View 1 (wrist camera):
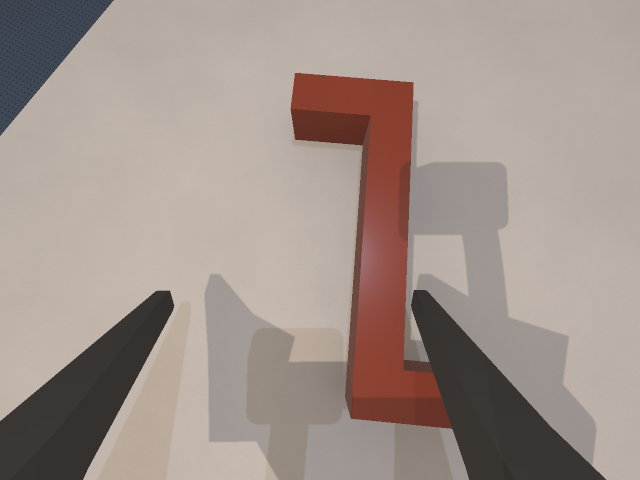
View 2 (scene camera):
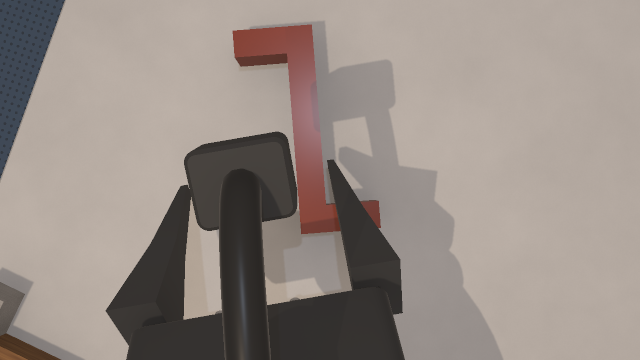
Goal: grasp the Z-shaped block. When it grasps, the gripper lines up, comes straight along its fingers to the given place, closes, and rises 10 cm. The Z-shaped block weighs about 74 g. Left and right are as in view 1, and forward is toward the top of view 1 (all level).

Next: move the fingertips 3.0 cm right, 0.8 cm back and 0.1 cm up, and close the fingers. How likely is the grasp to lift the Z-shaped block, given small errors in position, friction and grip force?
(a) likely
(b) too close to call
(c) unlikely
b
